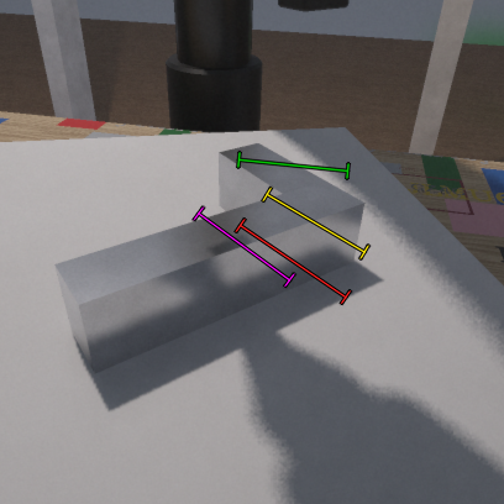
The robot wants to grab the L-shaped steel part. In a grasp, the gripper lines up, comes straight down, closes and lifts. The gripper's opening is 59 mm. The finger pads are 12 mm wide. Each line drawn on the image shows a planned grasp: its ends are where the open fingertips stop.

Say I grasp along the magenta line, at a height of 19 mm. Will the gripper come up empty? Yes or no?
No
